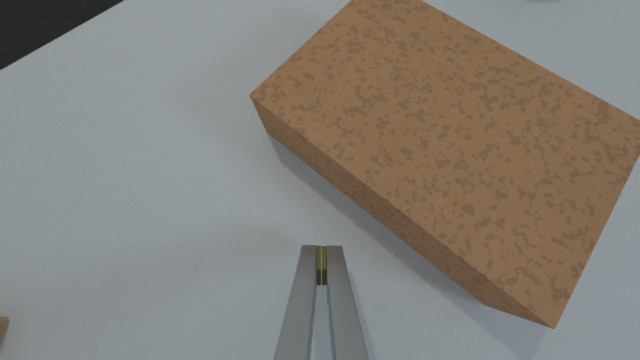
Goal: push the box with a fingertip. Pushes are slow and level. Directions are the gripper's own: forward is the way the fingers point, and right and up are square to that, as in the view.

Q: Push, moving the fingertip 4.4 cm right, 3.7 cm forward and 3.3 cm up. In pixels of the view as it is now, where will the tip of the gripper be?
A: (392, 171)

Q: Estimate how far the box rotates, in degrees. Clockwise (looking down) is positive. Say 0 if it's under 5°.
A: 0
